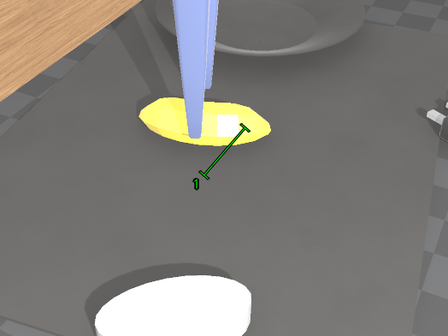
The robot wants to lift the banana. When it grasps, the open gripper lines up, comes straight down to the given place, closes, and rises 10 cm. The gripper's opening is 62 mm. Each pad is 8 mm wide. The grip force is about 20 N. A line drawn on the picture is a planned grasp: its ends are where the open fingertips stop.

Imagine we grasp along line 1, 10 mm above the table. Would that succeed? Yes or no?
No
